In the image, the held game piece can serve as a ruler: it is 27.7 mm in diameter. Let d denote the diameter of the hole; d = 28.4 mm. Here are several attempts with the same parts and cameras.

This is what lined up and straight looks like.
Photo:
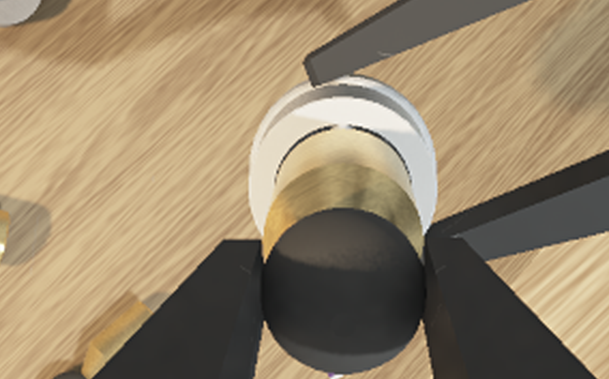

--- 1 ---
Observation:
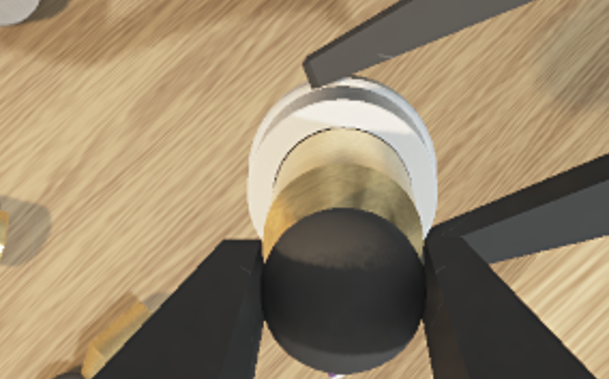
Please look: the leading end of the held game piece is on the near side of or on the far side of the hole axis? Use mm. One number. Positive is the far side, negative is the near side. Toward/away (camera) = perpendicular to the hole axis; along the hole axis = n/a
0

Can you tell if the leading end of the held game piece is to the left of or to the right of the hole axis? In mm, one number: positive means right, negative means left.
0

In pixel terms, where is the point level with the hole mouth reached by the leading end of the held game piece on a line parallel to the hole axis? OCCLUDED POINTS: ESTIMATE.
(343, 195)

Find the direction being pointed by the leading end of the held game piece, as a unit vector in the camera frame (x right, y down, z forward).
[-0.01, -0.39, 0.92]
